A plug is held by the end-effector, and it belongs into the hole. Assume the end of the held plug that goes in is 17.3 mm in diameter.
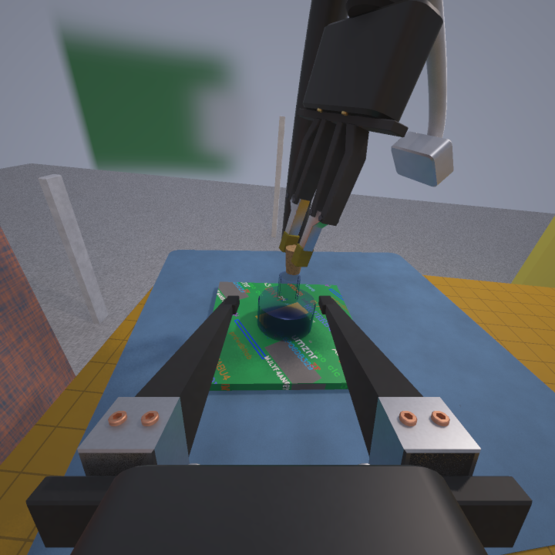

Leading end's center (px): x=292, y=271
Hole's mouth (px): x=289, y=276
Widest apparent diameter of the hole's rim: 18 px
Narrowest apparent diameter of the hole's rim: 9 px
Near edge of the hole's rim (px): x=289, y=280
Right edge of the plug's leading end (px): x=299, y=272
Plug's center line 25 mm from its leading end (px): x=295, y=249
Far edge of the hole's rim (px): x=290, y=271
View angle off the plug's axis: 63.3°
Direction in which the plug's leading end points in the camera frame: [-0.05, 0.87, 0.50]
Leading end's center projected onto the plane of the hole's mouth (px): x=292, y=275
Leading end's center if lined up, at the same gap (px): x=290, y=272
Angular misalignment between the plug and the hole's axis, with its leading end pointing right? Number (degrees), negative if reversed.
1.6
